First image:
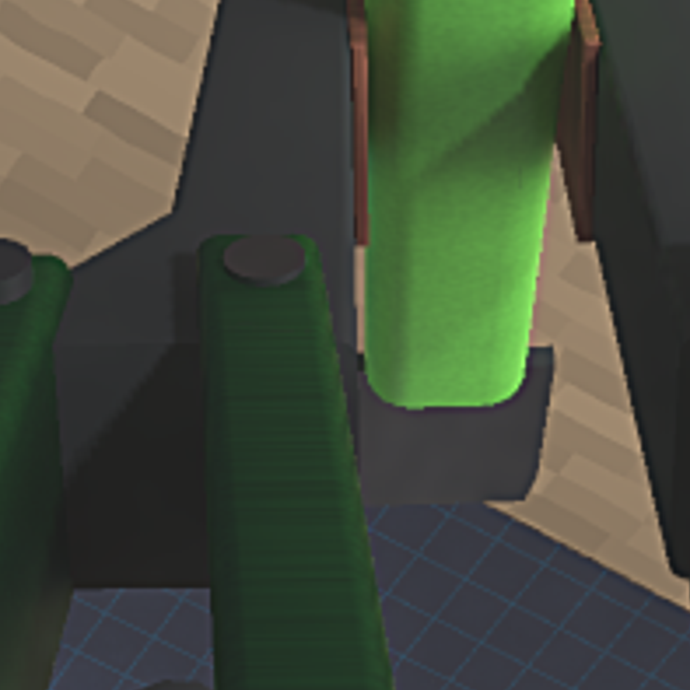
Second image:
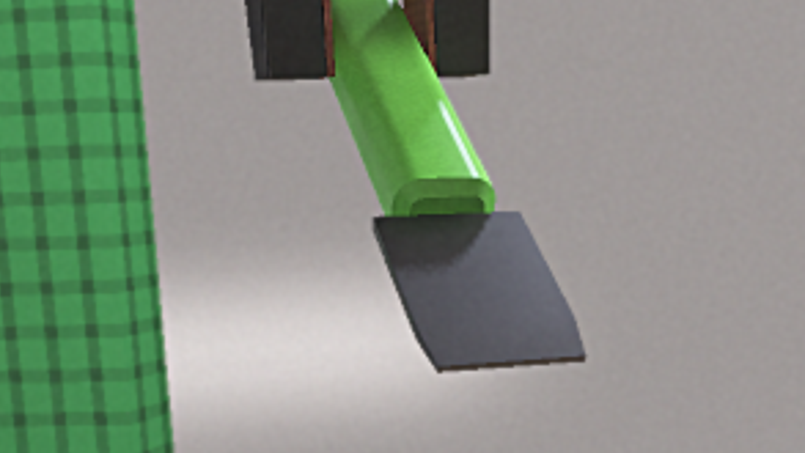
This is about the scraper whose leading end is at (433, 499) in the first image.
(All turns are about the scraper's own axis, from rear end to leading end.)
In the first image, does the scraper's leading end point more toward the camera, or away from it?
away
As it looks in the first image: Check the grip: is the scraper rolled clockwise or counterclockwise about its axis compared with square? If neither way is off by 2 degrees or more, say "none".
none
